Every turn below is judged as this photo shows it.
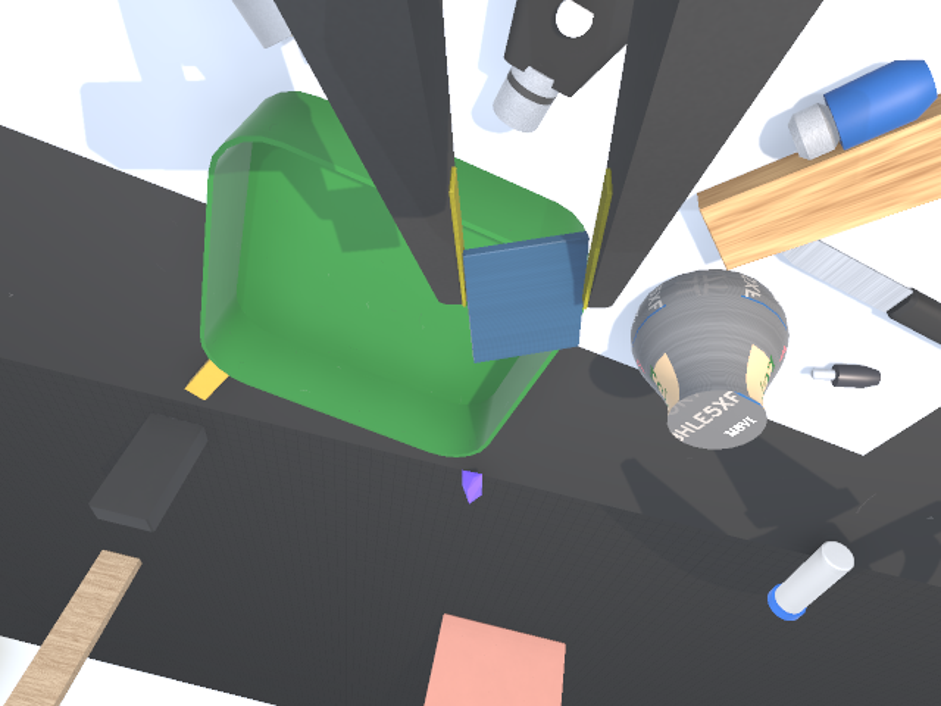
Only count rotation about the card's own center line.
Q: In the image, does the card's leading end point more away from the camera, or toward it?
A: away
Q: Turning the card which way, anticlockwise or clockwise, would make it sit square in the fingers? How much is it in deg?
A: clockwise, 13°
